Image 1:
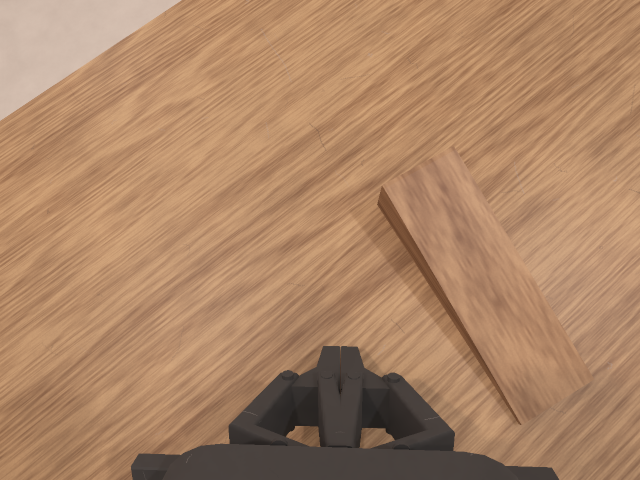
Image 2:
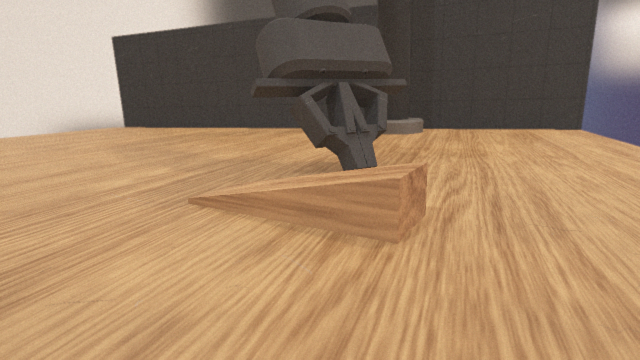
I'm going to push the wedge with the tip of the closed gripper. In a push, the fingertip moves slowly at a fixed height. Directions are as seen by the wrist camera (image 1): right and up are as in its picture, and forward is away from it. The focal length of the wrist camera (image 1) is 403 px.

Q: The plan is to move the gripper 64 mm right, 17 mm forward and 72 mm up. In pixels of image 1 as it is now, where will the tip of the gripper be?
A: (468, 207)

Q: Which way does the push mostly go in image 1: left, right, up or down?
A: up

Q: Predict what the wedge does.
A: It slides, and turns clockwise by about 25° (seen from above).

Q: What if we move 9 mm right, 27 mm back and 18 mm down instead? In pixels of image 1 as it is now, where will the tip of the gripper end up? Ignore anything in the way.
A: (368, 430)
